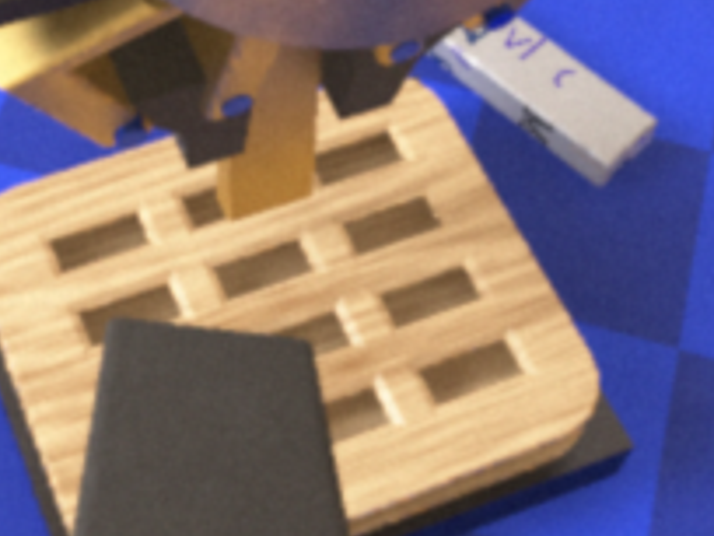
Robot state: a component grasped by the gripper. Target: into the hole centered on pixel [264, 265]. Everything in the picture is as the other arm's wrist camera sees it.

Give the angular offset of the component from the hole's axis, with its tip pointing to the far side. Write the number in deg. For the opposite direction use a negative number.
-7.8
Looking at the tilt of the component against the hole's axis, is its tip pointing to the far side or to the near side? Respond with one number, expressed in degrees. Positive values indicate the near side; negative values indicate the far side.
7.8
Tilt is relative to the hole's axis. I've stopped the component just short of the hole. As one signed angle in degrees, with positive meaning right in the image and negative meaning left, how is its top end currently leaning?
-2.2°
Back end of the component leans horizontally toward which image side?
Left
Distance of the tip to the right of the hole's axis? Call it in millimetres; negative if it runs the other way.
-1
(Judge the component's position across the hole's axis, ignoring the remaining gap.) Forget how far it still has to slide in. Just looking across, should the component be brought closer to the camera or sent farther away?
closer
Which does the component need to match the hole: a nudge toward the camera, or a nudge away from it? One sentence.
It needs a nudge toward the camera.
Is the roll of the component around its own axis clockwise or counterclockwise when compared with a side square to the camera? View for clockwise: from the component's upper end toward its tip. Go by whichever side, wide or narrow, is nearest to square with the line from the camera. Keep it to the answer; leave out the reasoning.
Counterclockwise
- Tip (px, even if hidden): (264, 201)
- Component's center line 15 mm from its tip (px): (266, 140)
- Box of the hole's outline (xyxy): [211, 234, 316, 298]
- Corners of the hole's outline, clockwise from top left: (211, 263), (299, 234), (316, 268), (227, 298)
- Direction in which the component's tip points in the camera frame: [0.01, 0.64, 0.77]
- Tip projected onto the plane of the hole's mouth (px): (261, 235)
